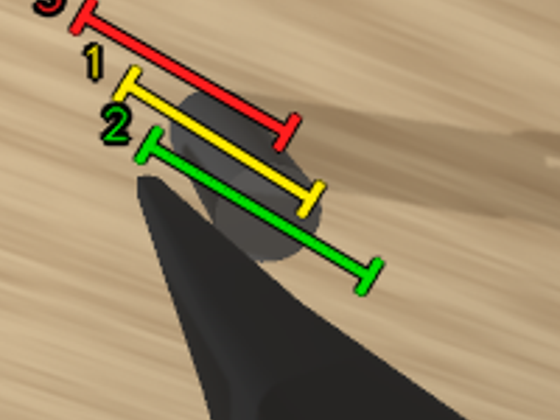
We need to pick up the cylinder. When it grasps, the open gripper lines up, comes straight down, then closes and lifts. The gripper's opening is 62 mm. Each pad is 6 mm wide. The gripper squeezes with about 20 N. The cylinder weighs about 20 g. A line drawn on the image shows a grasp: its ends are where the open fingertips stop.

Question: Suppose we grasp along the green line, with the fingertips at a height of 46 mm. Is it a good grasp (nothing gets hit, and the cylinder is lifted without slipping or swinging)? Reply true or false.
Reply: true
